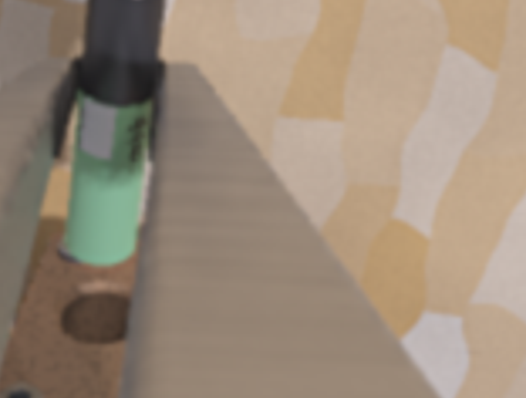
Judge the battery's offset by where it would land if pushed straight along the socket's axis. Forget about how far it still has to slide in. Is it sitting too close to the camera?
Yes
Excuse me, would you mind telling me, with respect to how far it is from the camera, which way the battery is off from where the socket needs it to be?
Too near the camera
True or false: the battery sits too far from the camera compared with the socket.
False
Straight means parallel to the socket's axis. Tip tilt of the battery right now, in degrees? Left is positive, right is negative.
+5°
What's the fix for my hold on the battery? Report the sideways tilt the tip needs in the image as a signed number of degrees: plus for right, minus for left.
5°
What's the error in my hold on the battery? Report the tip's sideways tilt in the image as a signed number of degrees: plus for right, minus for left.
-5°
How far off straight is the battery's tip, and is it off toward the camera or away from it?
7°, away from the camera
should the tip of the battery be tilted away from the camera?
no
